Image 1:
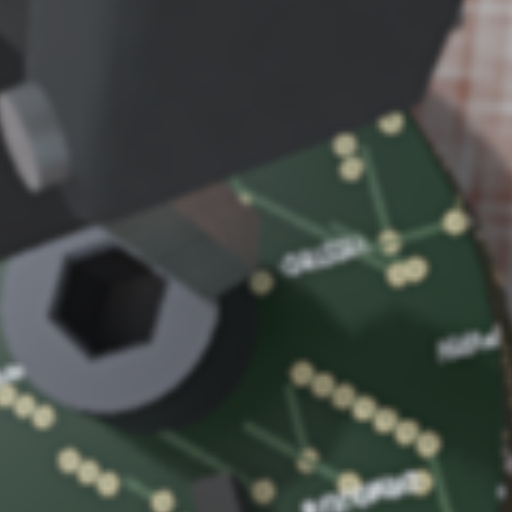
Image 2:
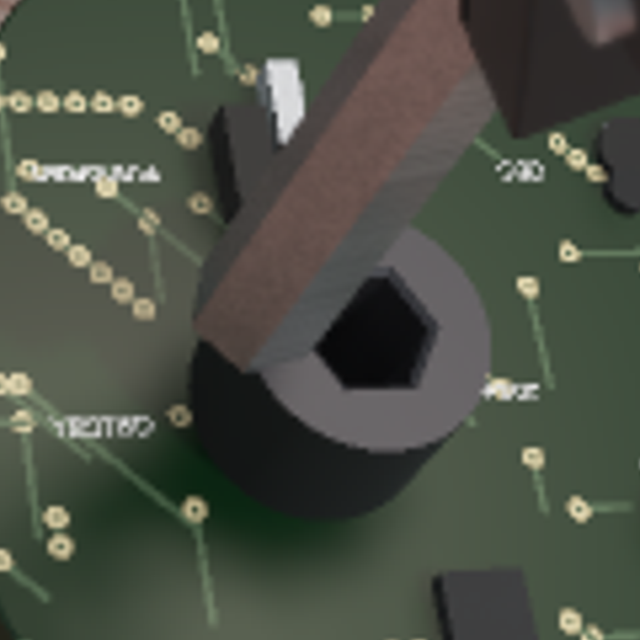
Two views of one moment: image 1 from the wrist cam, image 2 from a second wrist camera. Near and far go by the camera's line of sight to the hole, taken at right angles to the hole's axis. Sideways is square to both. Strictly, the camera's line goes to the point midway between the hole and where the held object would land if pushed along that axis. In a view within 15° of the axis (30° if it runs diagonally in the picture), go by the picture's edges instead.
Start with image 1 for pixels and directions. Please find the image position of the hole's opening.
(108, 297)

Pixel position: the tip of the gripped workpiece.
(210, 244)

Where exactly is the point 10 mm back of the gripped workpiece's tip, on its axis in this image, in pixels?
(176, 217)

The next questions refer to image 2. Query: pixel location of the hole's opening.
(369, 327)

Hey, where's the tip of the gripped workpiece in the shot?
(250, 315)

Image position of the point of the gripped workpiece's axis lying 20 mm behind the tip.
(348, 179)

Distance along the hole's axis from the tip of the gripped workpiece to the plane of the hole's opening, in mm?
3.7 mm

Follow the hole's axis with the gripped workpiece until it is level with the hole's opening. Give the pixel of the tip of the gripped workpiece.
(234, 338)

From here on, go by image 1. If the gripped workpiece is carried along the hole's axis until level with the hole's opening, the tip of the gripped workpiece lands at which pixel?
(223, 253)

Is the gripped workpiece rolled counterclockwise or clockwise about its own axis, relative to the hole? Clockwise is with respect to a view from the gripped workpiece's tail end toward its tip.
counterclockwise

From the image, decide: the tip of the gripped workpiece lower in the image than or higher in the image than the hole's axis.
higher

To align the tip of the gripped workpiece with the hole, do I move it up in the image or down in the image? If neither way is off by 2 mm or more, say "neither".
down

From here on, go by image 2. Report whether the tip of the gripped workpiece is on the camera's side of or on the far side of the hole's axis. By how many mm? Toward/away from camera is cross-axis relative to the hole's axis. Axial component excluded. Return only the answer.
camera's side, 7.8 mm

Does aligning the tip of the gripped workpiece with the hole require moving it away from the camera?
yes
